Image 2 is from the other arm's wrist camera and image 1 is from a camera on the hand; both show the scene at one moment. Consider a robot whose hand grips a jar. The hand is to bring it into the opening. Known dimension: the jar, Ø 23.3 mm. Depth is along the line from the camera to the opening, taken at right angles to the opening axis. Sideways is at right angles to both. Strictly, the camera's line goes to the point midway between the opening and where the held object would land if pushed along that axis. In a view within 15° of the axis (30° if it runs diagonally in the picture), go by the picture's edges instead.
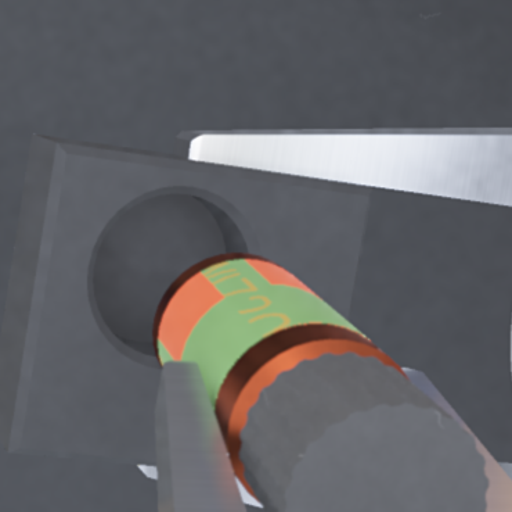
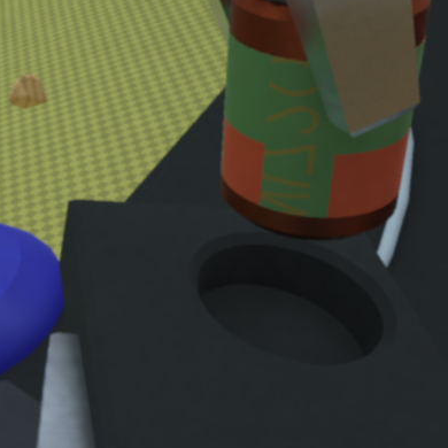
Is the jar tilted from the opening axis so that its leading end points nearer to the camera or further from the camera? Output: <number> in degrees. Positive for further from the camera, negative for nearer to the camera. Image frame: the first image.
0
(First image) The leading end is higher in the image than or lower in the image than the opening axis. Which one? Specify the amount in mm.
lower, 2.1 mm
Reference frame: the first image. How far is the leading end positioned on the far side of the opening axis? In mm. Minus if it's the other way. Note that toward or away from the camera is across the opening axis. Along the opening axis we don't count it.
1.4
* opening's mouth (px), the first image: (176,278)
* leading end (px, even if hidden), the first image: (225,322)
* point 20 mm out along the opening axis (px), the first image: (233,311)
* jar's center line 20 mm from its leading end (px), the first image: (283,386)
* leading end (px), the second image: (304,203)
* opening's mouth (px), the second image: (289,292)
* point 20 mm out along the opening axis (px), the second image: (325,185)
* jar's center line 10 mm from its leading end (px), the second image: (311,141)
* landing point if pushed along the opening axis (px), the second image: (275,293)
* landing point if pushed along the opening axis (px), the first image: (177,293)
